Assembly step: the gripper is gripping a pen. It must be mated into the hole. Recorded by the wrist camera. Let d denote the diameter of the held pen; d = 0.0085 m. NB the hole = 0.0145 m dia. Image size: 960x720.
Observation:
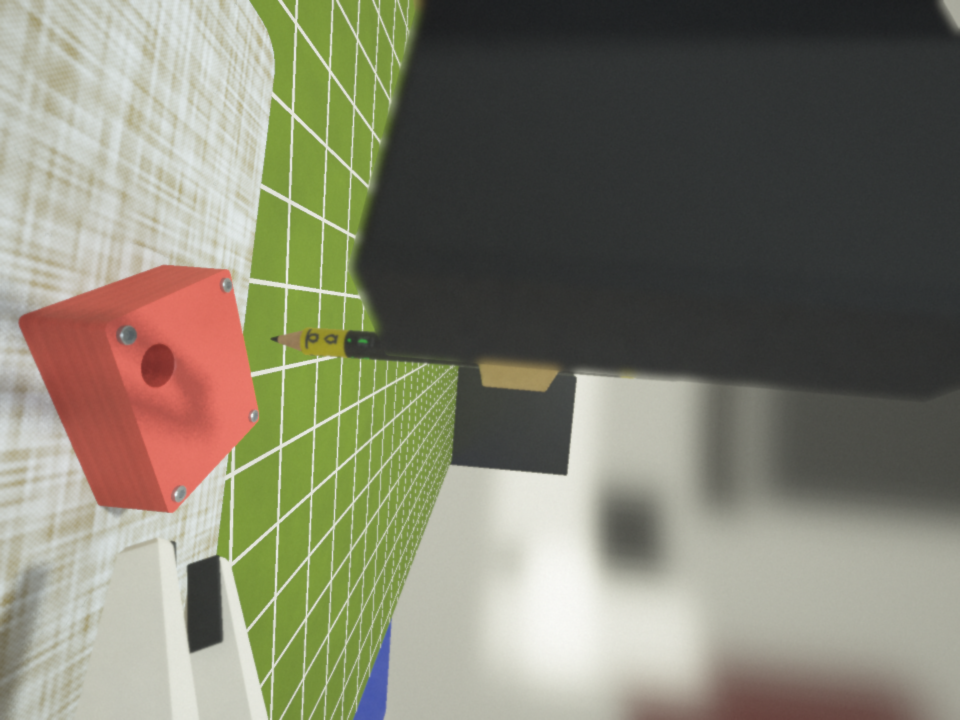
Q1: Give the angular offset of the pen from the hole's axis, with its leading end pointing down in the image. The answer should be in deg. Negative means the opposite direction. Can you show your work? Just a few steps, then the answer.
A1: Leading end at x=271, y=338
30 mm back along its center line: x=362, y=344
If it were straight, that would be at x=366, y=346
The difference has a component of 0.9 px up in the image
At about 3.28 px/mm, that's 0.9 / 3.28 = 0.3 mm
Its tail end leans asin(0.3 / 30) = 1° that way, so its leading end points down in the image
=> 1

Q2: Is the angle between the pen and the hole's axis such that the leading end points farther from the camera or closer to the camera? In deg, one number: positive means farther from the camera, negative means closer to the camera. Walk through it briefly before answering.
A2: If it were straight, the pen would be seen about 62° from end-on
It's seen about 56° from end-on
Its tail end leans 62 - 56 = 6° closer to the camera, so its leading end points farther from the camera
=> 6

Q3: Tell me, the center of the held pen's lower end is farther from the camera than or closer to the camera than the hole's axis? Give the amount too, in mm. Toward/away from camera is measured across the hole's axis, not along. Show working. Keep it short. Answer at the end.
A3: Leading end at x=271, y=338, hole at x=159, y=365
Gap along the axis ≈ 40.0 mm
Pushed straight in, it lands at x=147, y=328
Its miss has a component of 15.6 px closer to the camera
Scale that way ≈ 2.4 px/mm
Offset = 15.6 / 2.4 = 6.5 mm
=> 6.5 mm closer

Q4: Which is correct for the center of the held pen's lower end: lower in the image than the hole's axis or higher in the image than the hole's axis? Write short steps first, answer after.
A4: Leading end at x=271, y=338, hole at x=159, y=365
Gap along the axis ≈ 40.0 mm
Pushed straight in, it lands at x=147, y=328
Its miss has a component of 35.9 px up in the image
Scale that way ≈ 3.11 px/mm
Offset = 35.9 / 3.11 = 11.5 mm
=> Higher

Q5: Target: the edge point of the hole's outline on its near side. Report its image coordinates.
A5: x=142, y=365

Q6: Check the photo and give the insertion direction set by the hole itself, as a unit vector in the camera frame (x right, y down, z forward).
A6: [-1.00, -0.08, 0.05]

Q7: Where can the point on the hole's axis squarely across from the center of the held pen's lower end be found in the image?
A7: x=278, y=375
